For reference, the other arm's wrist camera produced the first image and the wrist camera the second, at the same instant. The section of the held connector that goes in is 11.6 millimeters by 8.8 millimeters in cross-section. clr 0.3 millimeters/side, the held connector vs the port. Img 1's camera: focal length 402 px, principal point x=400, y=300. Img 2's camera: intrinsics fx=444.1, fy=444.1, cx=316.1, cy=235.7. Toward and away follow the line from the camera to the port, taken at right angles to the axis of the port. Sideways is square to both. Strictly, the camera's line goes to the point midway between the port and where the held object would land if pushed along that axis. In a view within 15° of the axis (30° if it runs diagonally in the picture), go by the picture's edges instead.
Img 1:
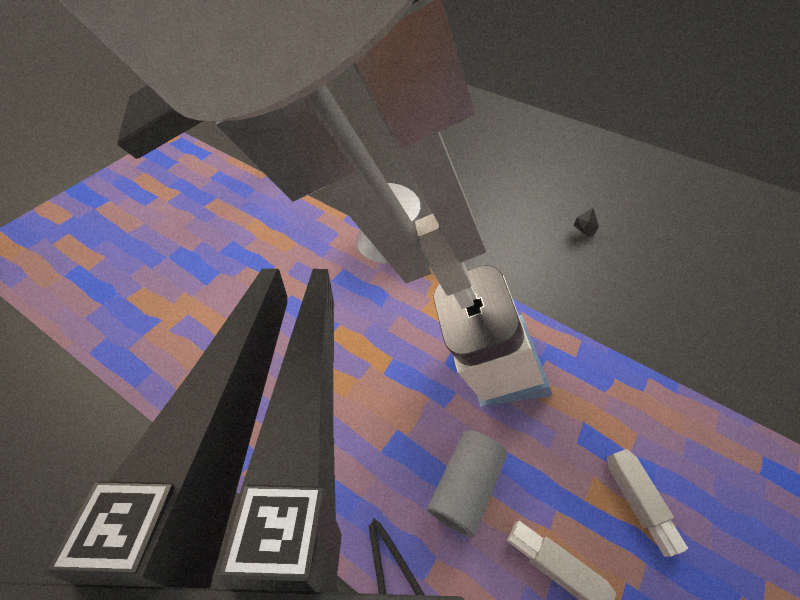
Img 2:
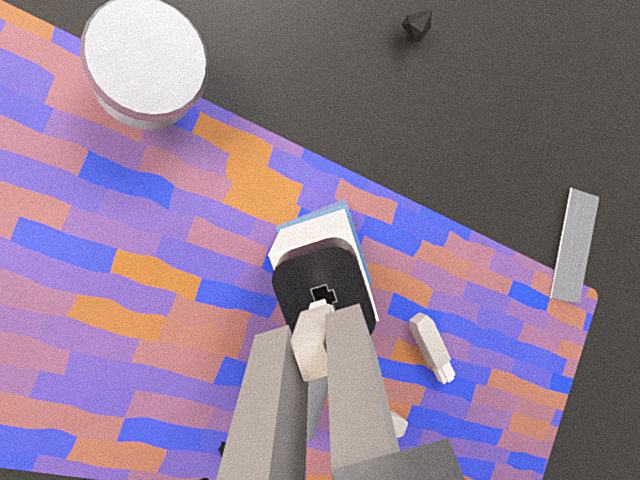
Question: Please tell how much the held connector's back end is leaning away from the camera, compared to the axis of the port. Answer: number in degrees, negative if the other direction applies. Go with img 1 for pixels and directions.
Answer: 7.0
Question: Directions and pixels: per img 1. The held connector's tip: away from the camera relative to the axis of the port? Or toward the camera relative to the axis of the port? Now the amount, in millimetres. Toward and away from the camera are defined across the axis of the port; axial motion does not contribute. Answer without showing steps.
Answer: 1.7 mm toward
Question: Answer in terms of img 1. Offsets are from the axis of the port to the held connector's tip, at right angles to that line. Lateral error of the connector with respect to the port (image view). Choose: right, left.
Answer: Left
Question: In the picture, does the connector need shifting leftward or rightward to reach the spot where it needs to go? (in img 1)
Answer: It needs shifting rightward.
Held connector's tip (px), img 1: x=465, y=298
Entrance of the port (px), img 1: x=472, y=305
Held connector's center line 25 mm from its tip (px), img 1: x=450, y=269
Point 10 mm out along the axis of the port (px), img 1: x=467, y=297
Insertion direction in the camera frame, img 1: [0.39, 0.46, 0.79]
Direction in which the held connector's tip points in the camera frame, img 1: [0.41, 0.56, 0.72]
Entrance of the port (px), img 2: x=322, y=299
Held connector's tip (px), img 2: x=321, y=313
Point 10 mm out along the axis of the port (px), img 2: x=322, y=307
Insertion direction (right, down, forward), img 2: [0.02, -0.22, 0.98]
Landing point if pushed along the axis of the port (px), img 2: x=322, y=303
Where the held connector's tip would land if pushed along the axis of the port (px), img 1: x=471, y=309
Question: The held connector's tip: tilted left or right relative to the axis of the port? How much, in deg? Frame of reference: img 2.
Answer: 2.3° right
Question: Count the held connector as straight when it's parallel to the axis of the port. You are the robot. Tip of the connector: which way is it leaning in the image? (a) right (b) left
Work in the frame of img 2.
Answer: a
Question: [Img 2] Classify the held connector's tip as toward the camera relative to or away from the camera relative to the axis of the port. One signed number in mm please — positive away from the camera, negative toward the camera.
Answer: 2.1
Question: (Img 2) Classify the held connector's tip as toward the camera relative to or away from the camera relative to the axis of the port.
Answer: Away
